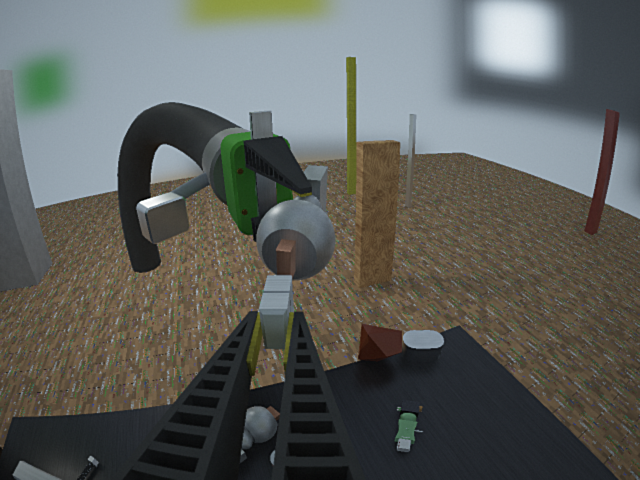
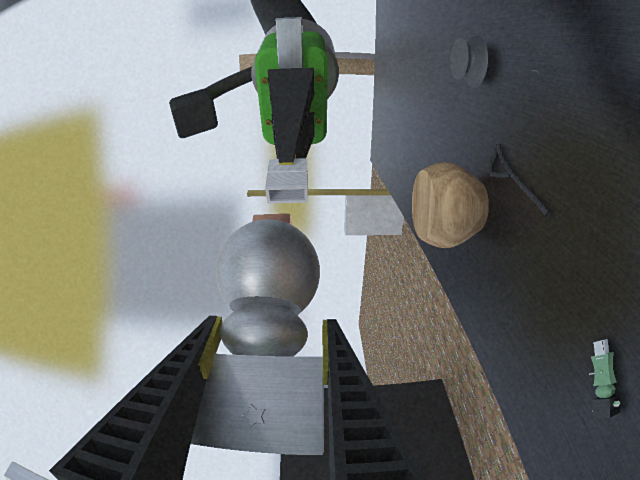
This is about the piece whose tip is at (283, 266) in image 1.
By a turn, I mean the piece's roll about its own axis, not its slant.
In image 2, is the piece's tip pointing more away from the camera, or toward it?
Away
